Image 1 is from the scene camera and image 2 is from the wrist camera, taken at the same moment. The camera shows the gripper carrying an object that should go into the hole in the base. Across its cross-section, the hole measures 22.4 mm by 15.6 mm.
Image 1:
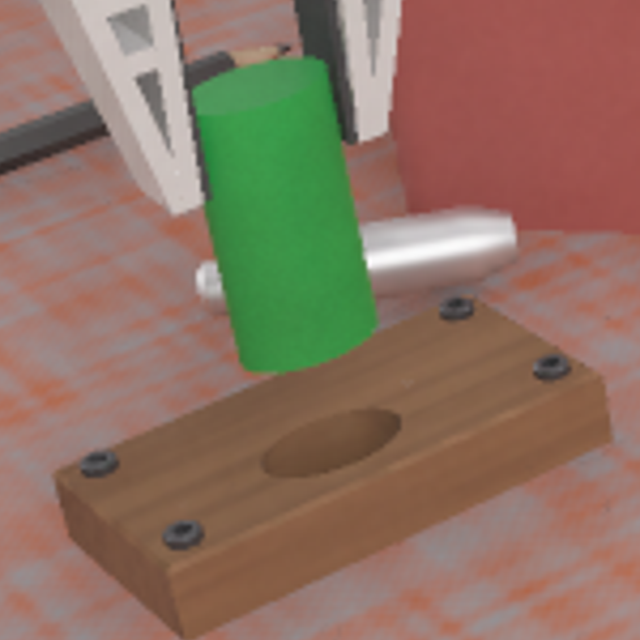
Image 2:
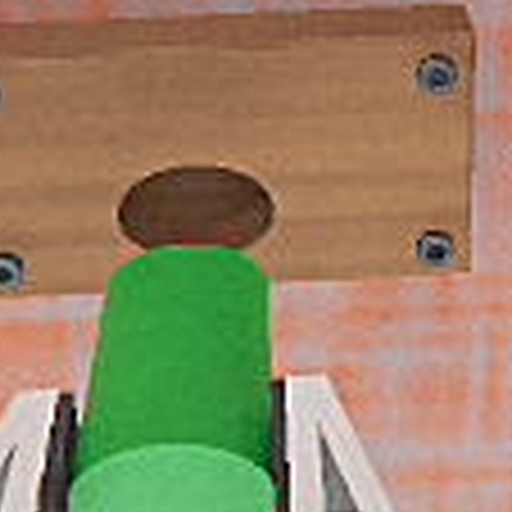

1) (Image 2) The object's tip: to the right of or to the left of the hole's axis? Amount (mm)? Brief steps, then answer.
Tip at [187, 292], hole at [196, 213]
Gap along the axis ≈ 18.3 mm
Pushed straight in, it lands at [192, 224]
Its miss has a component of 3.2 px to the left
Scale that way ≈ 7.01 px/mm
Offset = 3.2 / 7.01 = 0.5 mm
Final answer: Left, 0.5 mm

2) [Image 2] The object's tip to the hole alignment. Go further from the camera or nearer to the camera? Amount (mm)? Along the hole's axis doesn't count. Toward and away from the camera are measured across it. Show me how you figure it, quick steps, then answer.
Image 2: tip at [187, 292], hole at [196, 213]
Image 1: tip at [309, 340], hole at [331, 442]
Let g be the gap along the axis, d the offset away from image 2's camera, and s the offset to the right in image 2
s ≈ -0.5 mm
In image 2 it looks 10.4 mm out along the axis: 0.48 g + 0.88 d = 10.4
In image 1 it looks 15.0 mm out along the axis: 0.87 g - 0.47 d + 0.13 s = 15.0
Solving: g = 18.3 mm, d = 1.8 mm
Final answer: Nearer, 1.8 mm
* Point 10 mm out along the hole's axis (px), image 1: [318, 384]
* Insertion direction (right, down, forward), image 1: [0.10, 0.86, 0.50]
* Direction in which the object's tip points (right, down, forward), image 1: [0.10, 0.86, 0.50]
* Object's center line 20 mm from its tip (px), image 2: [180, 384]
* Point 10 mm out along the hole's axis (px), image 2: [194, 249]
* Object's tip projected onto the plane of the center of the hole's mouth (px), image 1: [333, 448]

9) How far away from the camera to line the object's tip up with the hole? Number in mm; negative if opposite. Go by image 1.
1.9
